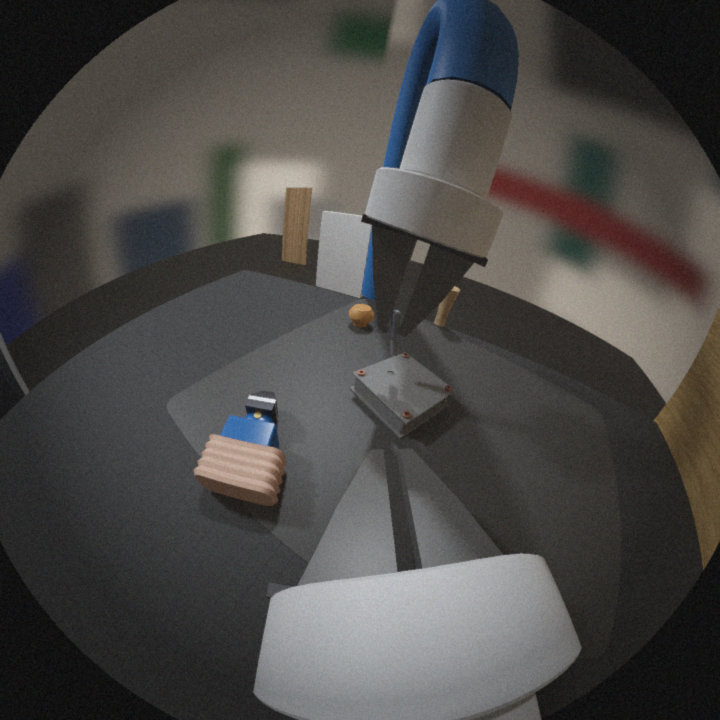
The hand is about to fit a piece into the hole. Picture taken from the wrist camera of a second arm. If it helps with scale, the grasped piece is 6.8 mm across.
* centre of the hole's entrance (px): (390, 373)
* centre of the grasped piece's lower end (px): (394, 355)
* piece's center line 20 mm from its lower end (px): (395, 333)
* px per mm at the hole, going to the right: 1.1
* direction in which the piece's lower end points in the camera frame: [0.03, 0.84, 0.54]
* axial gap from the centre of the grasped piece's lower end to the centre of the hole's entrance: 22 mm
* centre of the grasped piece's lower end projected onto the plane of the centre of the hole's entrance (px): (388, 375)
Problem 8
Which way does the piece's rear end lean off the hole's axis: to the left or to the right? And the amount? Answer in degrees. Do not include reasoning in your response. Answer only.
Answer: left, 11°
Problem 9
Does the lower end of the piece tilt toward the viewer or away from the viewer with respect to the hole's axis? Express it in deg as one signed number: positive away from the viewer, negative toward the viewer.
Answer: -1
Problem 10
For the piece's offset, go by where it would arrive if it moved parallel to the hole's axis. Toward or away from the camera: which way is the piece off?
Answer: Toward the camera
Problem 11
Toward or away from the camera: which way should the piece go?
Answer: Away from the camera
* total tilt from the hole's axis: 11°
